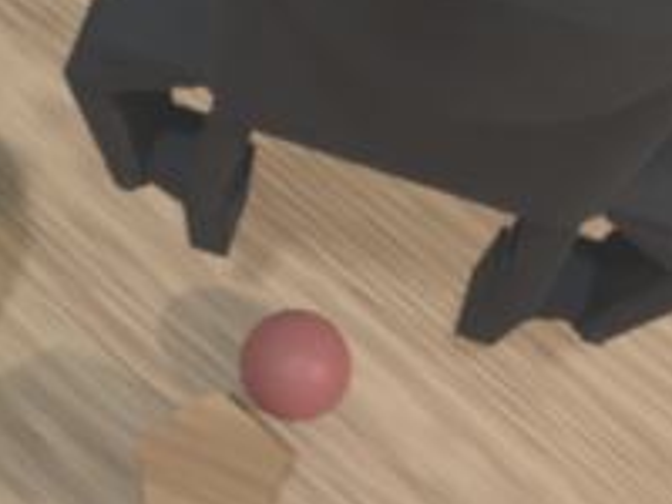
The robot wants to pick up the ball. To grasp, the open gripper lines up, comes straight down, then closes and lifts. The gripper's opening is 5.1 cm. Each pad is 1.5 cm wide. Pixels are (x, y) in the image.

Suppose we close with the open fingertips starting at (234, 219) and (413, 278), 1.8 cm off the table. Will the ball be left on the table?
Yes
